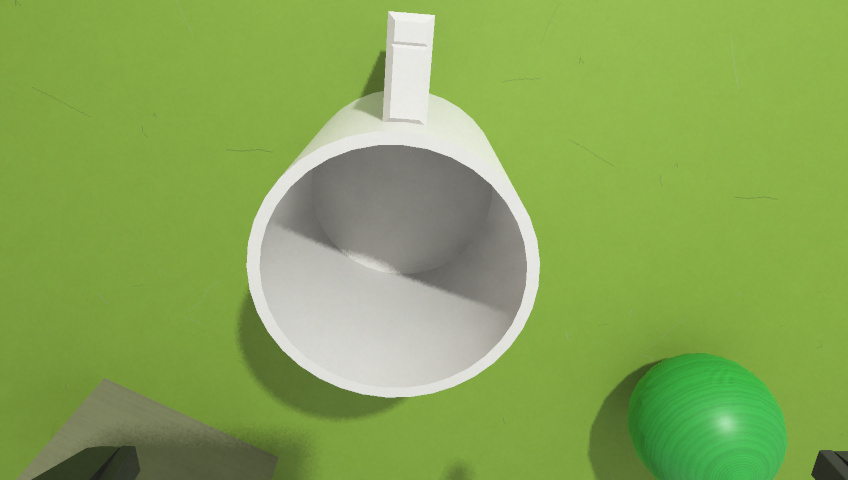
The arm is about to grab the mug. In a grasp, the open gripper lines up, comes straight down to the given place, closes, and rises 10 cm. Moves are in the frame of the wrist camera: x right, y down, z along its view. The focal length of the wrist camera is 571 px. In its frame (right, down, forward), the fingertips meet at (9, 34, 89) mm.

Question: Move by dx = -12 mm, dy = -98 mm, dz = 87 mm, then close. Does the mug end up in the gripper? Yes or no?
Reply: Yes

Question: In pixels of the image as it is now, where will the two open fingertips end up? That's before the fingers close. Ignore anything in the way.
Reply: (241, 29) and (582, 35)

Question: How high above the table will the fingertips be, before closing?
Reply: 40 mm
